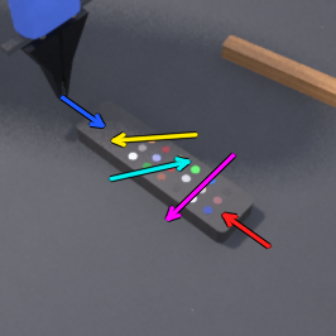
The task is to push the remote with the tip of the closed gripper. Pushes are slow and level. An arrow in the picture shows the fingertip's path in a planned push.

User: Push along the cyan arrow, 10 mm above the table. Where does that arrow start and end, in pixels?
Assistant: From (111, 178) to (187, 161)

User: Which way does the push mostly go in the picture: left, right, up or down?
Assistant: right

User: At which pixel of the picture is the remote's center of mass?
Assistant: (160, 166)

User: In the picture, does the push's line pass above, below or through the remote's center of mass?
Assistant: Through it

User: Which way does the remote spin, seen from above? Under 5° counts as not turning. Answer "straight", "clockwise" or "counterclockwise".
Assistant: straight
